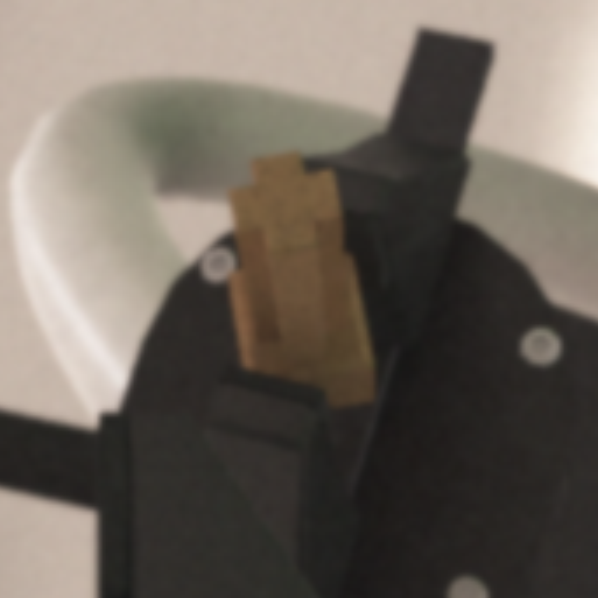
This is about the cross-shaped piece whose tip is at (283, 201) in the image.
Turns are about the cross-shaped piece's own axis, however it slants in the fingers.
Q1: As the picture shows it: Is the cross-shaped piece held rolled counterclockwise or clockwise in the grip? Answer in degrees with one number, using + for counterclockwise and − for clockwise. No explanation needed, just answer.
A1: +27.2

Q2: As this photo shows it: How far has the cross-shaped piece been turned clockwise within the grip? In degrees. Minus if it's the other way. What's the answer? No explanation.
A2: -27.2
